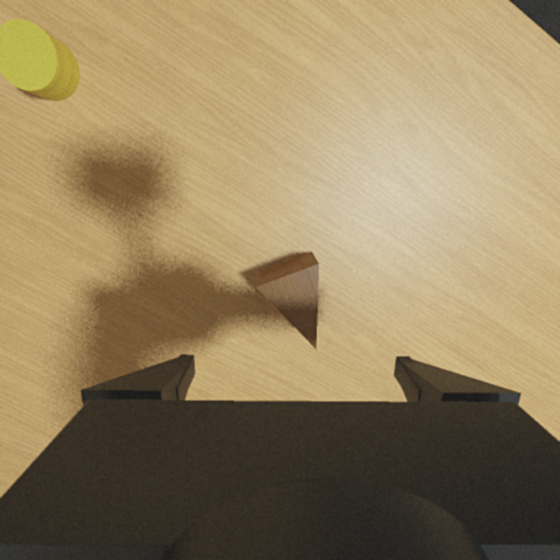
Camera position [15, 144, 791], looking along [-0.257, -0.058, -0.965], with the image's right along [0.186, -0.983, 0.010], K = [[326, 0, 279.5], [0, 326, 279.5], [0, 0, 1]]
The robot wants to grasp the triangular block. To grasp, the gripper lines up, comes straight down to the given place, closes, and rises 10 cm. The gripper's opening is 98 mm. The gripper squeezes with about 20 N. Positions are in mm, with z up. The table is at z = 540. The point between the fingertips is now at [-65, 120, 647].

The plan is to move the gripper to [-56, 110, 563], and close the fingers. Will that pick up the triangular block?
Yes

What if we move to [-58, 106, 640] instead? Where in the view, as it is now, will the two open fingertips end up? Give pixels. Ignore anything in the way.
[227, 350] and [418, 352]

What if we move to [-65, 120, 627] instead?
[203, 345] and [380, 347]

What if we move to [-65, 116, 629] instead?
[210, 350] and [389, 351]

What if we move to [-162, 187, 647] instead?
[53, 500] and [229, 500]
